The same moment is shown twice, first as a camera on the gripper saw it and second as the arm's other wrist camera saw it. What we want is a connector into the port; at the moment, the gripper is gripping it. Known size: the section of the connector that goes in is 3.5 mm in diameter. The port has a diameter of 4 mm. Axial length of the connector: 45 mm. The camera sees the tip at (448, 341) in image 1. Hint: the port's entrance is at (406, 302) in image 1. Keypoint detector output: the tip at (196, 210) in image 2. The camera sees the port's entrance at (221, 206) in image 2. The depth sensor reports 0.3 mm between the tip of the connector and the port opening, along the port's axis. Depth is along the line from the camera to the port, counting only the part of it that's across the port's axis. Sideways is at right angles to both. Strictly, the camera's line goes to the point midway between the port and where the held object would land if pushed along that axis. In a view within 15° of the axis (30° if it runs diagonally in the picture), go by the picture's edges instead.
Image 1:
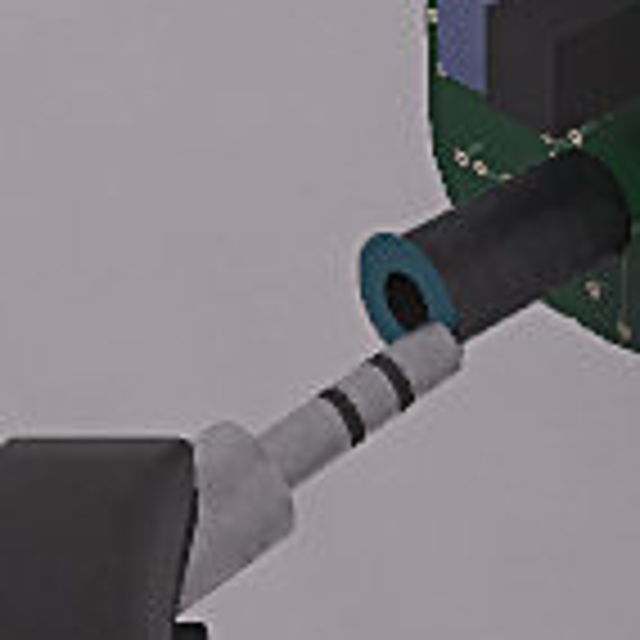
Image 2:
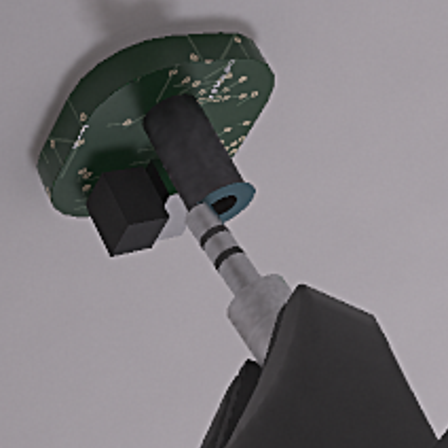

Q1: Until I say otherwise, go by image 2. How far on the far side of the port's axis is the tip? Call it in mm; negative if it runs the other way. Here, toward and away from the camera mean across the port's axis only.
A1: -2.8
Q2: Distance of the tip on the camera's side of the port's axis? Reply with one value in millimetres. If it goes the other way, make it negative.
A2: 2.8
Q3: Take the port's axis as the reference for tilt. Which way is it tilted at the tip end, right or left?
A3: left
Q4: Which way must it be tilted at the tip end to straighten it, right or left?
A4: right
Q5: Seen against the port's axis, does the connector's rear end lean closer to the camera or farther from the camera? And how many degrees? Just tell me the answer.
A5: 6 deg closer
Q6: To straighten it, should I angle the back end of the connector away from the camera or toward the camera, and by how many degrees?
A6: Away from the camera, 6 degrees
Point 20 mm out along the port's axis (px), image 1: (117, 459)
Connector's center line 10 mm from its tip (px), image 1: (311, 437)
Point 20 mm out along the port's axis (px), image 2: (298, 344)
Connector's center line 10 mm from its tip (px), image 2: (238, 271)
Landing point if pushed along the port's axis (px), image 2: (194, 208)
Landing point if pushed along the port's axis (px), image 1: (452, 339)
